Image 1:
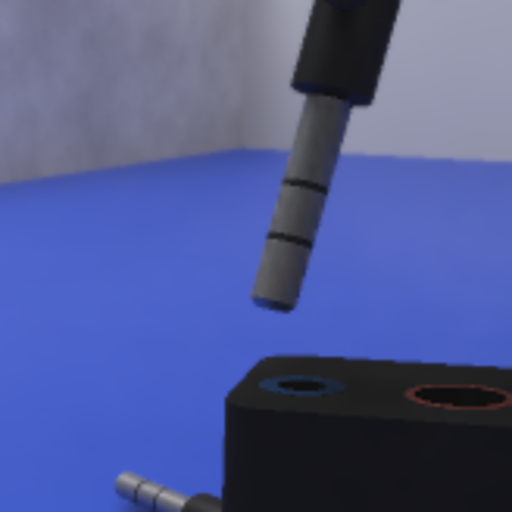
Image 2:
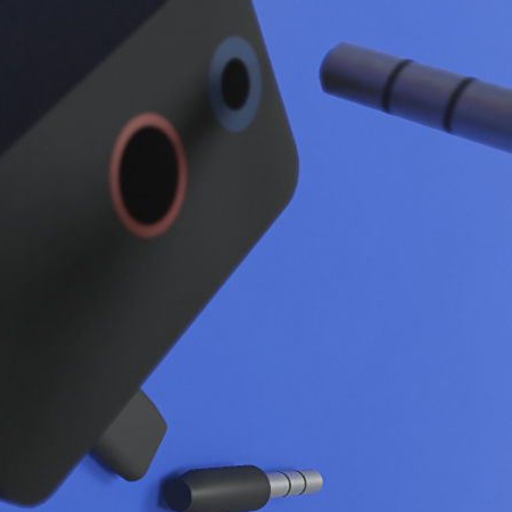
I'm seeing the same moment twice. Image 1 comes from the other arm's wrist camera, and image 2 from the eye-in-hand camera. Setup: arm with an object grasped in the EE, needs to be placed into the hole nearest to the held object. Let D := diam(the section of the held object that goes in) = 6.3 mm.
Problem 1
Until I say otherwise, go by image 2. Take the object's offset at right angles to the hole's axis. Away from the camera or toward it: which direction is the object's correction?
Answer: Toward the camera.
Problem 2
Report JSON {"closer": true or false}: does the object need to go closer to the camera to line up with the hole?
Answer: {"closer": true}
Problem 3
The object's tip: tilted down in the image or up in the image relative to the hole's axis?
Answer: up
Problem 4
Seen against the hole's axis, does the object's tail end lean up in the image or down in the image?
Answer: down
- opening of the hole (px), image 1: (302, 385)
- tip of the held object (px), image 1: (271, 308)
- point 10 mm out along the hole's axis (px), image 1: (305, 313)
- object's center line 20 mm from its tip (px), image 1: (311, 166)
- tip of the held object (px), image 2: (330, 65)
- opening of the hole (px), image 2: (235, 84)
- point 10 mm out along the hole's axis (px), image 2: (308, 78)
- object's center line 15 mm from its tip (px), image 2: (446, 101)
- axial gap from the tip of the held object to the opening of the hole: 10.2 mm
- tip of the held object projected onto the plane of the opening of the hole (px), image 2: (255, 72)
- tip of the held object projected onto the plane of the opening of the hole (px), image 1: (268, 381)
